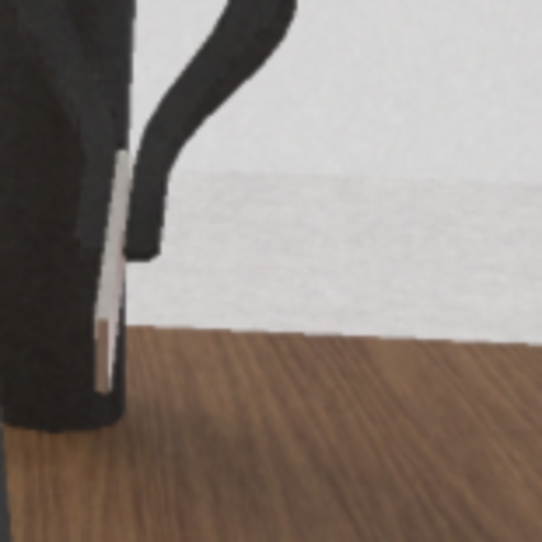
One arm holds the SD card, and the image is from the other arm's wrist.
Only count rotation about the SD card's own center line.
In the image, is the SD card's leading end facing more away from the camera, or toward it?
toward
